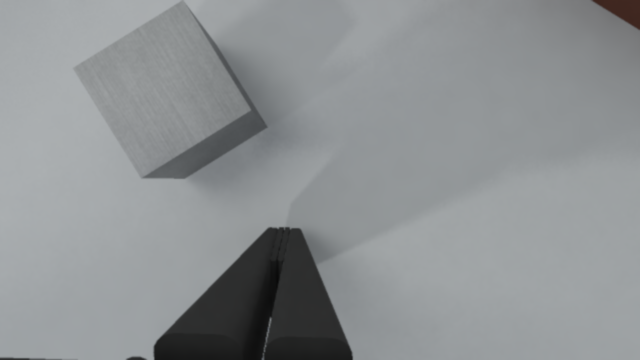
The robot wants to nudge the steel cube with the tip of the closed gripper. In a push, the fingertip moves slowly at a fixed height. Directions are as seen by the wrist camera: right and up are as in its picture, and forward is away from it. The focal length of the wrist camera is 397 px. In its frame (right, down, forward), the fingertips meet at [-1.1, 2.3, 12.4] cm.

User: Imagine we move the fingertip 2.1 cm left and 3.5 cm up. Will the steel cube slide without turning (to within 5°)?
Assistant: Yes.

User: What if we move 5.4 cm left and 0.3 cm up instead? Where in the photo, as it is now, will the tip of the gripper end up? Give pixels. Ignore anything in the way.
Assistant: [109, 242]
